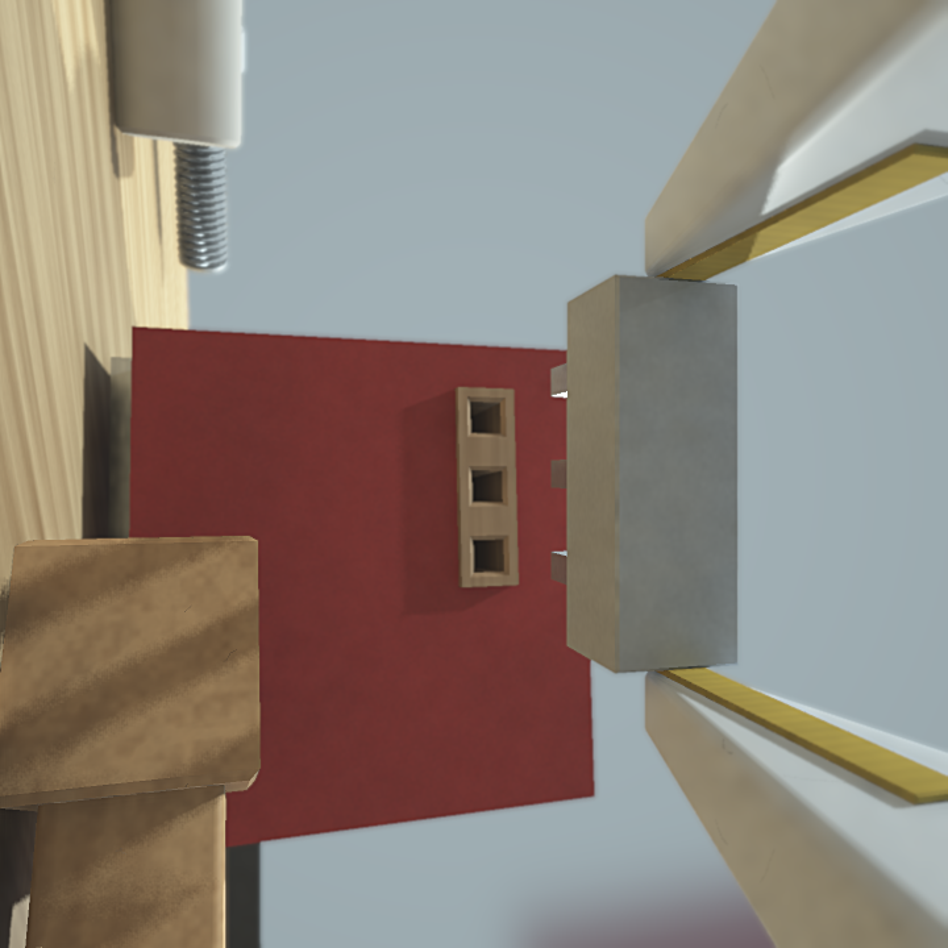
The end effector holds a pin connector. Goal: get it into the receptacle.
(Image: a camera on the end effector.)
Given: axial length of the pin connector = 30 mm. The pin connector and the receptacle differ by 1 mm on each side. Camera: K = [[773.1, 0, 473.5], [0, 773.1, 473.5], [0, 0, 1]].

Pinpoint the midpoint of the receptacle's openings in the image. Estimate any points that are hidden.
(488, 486)
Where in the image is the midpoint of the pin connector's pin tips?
(564, 473)
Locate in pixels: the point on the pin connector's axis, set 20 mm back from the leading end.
(632, 473)
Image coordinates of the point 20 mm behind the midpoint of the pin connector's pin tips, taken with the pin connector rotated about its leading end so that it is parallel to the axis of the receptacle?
(640, 459)
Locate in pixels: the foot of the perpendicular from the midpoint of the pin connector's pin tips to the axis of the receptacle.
(567, 470)
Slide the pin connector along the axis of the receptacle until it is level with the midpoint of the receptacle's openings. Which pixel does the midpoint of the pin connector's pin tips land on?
(485, 488)
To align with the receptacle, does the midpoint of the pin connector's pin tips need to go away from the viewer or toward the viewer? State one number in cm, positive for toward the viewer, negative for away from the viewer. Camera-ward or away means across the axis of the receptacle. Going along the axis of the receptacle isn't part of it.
-0.05
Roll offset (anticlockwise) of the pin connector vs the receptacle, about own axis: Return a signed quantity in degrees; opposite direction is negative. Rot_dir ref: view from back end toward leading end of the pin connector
0
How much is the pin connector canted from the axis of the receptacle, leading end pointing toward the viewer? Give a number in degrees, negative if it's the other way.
-4
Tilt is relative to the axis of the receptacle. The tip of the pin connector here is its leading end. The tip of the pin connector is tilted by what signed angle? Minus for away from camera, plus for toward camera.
-4°
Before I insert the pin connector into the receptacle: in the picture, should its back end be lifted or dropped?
Lifted
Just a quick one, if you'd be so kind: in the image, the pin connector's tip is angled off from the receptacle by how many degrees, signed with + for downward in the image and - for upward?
-4°
